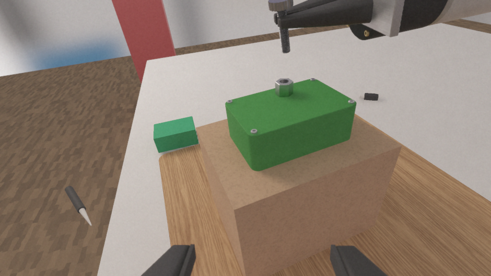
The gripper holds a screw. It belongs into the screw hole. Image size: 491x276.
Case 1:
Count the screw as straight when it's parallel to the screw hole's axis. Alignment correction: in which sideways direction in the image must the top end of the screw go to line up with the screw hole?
Right
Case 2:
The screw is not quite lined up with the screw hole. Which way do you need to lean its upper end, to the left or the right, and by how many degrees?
To the right, 6°
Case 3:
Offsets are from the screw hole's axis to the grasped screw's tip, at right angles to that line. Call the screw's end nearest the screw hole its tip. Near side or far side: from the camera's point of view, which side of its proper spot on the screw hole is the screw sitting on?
Near side
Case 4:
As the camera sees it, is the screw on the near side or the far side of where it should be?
the near side
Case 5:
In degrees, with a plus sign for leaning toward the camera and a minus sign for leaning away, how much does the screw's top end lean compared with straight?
+7°
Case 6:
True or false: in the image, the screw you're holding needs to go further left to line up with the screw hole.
True
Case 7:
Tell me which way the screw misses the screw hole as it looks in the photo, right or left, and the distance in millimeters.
Right, 2 millimeters
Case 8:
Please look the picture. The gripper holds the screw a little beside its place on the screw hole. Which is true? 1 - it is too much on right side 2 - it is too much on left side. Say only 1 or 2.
1
